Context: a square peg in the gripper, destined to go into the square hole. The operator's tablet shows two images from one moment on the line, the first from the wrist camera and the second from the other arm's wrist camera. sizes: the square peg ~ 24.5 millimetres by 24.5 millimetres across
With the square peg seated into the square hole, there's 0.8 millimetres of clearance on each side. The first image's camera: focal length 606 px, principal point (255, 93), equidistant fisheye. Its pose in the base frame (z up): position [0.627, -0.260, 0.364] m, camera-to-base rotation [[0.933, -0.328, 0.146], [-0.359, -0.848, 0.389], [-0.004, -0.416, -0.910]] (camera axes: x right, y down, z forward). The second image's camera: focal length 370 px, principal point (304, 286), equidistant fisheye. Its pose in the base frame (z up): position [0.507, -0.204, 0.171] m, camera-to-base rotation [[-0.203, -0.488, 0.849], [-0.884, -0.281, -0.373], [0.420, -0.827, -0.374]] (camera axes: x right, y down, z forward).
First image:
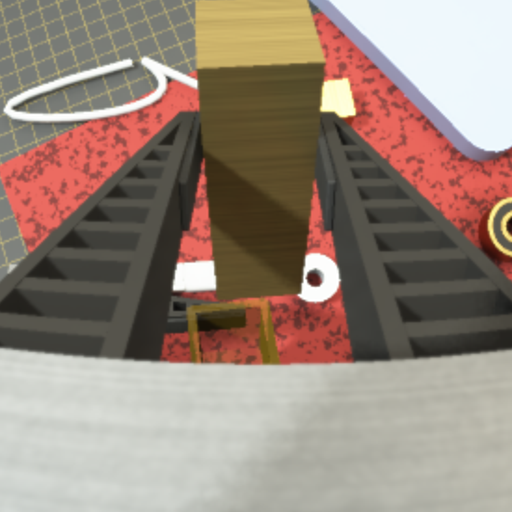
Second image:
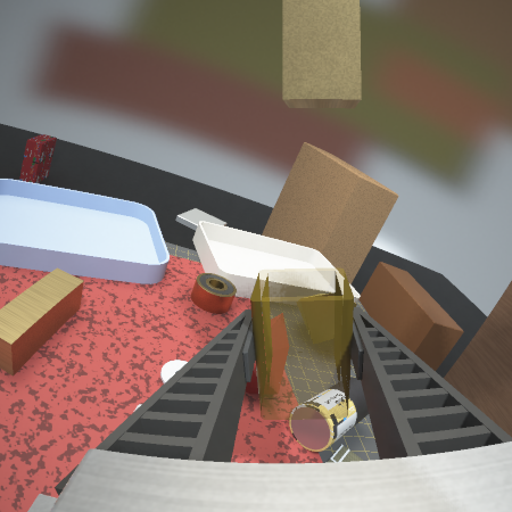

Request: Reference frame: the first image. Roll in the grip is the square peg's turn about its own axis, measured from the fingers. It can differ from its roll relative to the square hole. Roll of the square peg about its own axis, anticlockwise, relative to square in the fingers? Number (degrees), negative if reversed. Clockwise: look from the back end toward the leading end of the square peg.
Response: 5

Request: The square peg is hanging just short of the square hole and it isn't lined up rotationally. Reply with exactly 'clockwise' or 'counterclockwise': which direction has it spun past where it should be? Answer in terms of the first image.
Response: clockwise

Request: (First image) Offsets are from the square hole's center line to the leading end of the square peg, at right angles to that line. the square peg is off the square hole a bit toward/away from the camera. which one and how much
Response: toward, 7.0 mm

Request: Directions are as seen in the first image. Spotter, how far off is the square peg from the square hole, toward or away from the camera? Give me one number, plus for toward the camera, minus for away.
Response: +7.0 mm
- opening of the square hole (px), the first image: (232, 337)
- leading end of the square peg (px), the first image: (255, 262)
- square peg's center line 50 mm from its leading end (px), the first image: (255, 146)
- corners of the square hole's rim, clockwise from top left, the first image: (195, 312), (260, 305), (270, 363), (201, 371)
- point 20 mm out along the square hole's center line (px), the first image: (230, 312)
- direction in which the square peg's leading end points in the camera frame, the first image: [0.00, 0.76, 0.64]
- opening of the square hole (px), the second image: (301, 282)
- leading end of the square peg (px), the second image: (321, 103)
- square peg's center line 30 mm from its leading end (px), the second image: (321, 24)
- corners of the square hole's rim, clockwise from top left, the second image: (268, 271), (335, 270), (342, 295), (261, 297)
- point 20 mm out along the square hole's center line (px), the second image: (300, 227)
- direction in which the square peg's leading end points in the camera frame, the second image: [0.00, 0.94, 0.35]
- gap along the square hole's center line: 62.6 mm
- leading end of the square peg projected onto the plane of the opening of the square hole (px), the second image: (322, 275)
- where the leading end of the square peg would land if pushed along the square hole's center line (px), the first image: (255, 353)
